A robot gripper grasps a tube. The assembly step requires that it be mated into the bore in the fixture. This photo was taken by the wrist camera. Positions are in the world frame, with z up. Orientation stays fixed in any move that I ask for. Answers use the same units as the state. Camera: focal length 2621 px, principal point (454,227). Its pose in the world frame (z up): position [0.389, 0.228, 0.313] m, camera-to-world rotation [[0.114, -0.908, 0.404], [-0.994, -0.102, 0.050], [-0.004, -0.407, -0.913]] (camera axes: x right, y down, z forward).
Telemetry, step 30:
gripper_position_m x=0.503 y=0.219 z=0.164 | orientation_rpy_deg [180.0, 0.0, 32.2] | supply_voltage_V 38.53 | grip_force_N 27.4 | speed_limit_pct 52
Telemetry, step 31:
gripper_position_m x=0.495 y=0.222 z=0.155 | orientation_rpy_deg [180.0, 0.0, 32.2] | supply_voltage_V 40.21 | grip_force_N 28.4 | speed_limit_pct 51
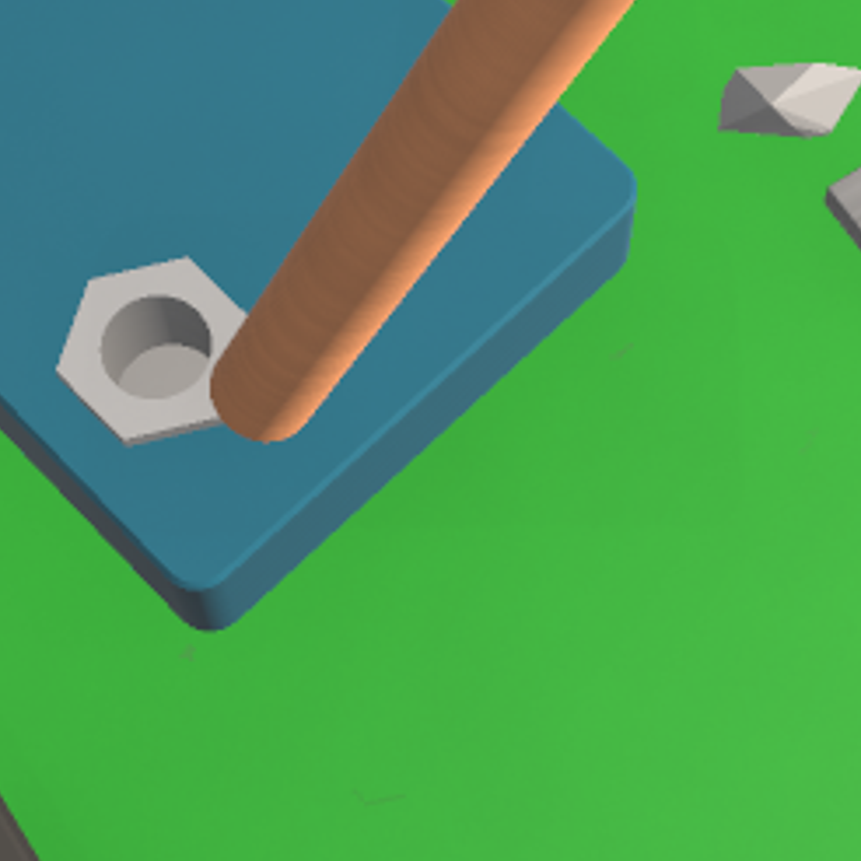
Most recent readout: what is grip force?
28.4 N

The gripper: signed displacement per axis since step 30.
x=-0.008 y=0.003 z=-0.009
